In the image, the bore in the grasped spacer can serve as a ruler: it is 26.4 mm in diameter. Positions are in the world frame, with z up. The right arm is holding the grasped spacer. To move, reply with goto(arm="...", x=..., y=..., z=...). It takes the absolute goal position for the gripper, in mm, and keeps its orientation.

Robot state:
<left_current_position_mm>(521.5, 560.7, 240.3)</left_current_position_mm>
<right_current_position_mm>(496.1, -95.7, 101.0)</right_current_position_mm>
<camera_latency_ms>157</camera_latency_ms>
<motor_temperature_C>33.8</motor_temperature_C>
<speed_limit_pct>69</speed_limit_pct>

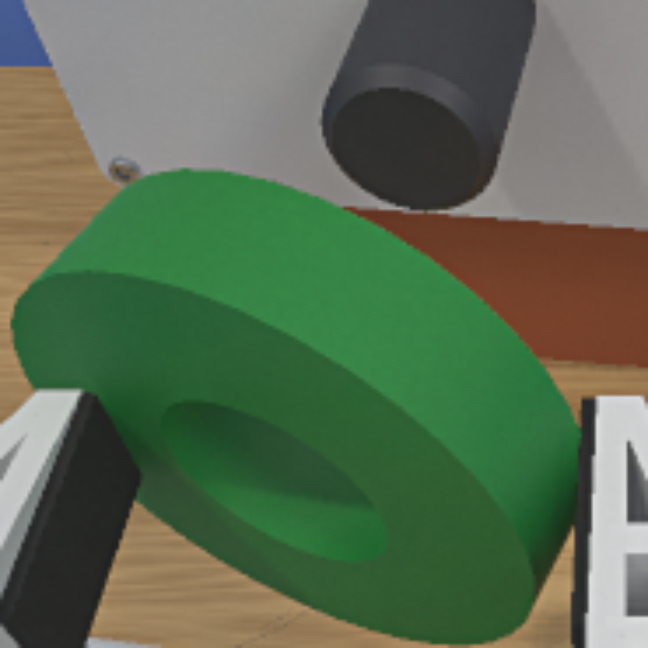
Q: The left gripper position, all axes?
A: (521.5, 560.7, 240.3)
